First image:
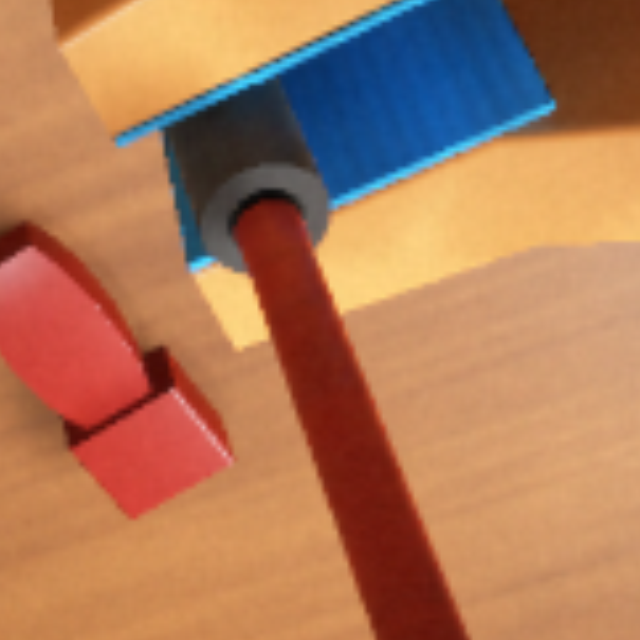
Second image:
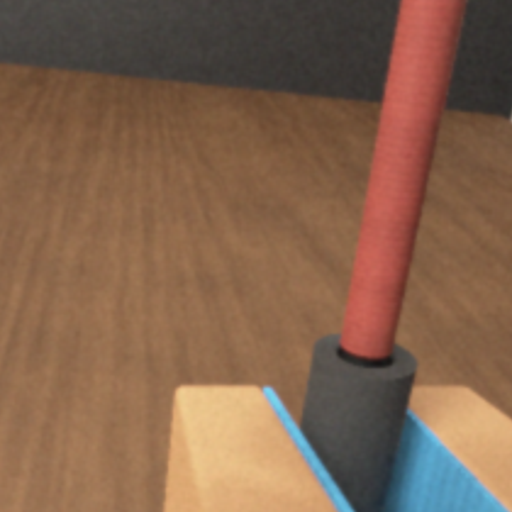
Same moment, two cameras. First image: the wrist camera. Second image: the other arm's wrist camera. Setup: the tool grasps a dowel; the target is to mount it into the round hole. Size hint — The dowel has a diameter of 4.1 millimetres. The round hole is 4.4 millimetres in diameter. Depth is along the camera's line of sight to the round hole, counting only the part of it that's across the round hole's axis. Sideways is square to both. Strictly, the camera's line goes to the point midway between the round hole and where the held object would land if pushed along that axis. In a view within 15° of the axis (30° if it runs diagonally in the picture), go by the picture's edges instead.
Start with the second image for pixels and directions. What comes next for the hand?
It's lined up and straight, so slide it straight in.
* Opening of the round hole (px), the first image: [266, 221]
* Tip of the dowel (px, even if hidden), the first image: [266, 223]
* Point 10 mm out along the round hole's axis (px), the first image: [302, 317]
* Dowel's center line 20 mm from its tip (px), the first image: [344, 431]
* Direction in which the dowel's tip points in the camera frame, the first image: [-0.07, -0.67, 0.74]
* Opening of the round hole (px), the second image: [364, 354]
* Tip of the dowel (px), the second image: [364, 353]
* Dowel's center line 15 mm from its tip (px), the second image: [400, 169]
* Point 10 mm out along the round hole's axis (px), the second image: [388, 236]
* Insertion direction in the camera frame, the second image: [-0.04, 0.91, 0.41]
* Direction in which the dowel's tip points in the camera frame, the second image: [-0.03, 0.91, 0.41]
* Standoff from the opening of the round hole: 0.2 mm
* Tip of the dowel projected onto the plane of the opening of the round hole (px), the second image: [364, 354]
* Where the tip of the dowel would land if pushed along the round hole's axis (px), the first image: [266, 221]
